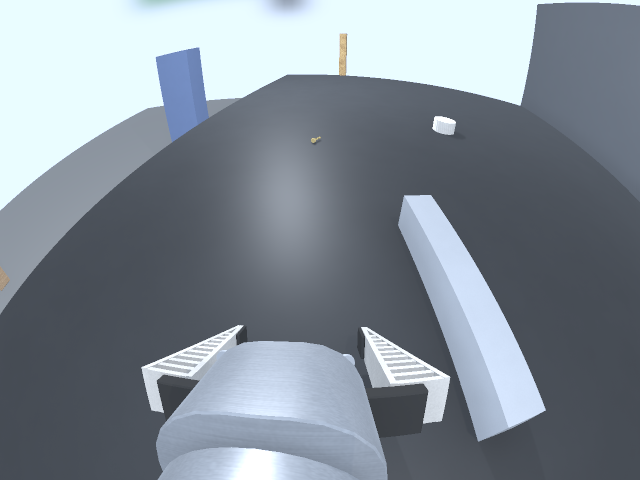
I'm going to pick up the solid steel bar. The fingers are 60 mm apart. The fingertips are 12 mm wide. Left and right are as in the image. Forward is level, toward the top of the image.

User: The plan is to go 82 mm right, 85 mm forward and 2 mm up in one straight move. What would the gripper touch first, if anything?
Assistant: The solid steel bar
